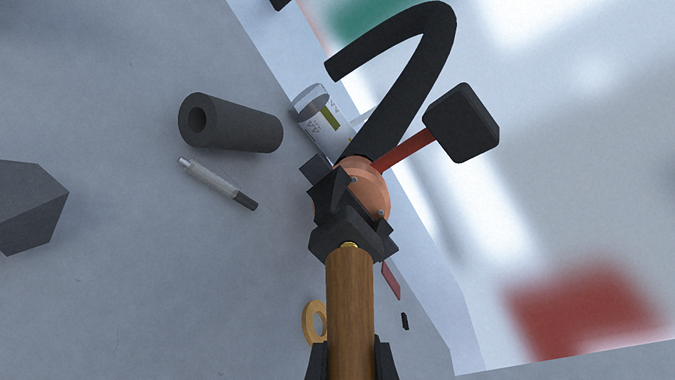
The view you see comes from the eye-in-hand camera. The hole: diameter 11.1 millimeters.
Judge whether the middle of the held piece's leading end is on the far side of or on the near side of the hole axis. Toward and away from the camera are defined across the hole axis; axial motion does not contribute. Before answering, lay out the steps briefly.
Tip at (348, 248), hole at (348, 249)
Gap along the axis ≈ 10.9 mm
Pushed straight in, it lands at (348, 236)
Its miss has a component of 12.9 px to the near side
Scale that way ≈ 1.52 px/mm
Offset = 12.9 / 1.52 = 8.5 mm
=> near side
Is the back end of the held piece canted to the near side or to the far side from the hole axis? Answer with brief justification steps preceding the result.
If it were straight, the held piece would be seen about 36° from end-on
It's seen about 44° from end-on
Its back end leans 44 - 36 = 8° to the far side, so its tip points to the near side
=> far side
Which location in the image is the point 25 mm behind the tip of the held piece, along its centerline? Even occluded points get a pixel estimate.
(349, 290)
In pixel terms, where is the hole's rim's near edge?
(348, 241)
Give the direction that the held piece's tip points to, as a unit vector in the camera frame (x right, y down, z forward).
[0.01, -0.51, 0.86]
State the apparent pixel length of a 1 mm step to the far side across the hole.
1.5
